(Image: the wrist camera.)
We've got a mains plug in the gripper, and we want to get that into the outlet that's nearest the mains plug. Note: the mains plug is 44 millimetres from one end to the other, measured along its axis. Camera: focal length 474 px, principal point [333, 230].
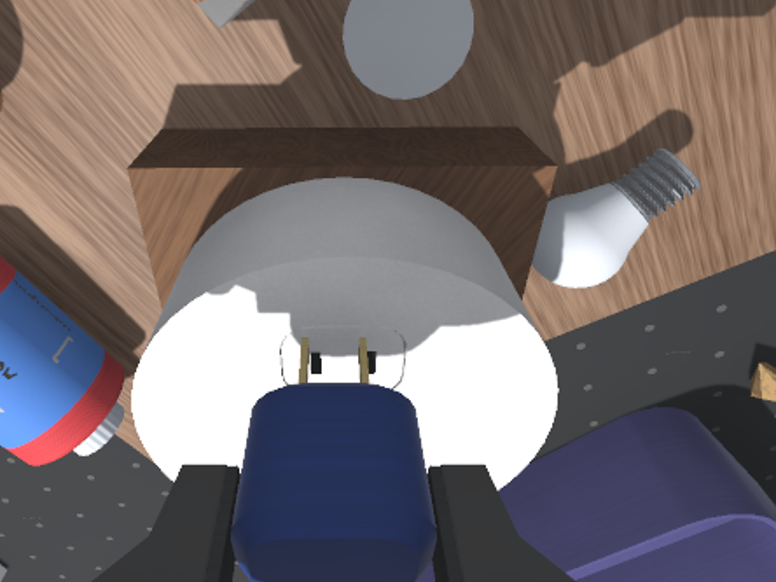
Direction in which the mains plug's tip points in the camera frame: [0.00, -0.54, 0.84]
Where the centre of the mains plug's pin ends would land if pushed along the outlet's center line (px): [333, 345]
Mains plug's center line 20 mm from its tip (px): [333, 424]
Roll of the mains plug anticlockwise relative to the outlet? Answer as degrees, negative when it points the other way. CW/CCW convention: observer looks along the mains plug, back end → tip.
0
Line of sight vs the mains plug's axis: 46°
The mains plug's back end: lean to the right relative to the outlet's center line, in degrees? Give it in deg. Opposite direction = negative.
-1
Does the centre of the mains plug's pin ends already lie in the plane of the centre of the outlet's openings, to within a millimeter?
Yes
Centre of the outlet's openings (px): [343, 363]
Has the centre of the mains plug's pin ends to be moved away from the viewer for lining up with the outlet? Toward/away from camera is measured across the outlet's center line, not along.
Yes
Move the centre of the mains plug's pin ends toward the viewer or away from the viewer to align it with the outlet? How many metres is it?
0.0056 m away
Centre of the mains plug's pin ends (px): [333, 346]
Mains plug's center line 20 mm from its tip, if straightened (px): [334, 423]
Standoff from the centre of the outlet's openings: 0.0003 m
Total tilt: 1°
